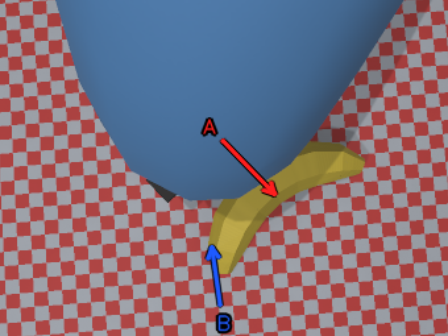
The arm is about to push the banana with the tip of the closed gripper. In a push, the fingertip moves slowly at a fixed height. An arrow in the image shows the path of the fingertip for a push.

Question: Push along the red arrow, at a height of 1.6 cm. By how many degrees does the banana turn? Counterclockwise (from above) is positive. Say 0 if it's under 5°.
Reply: 0
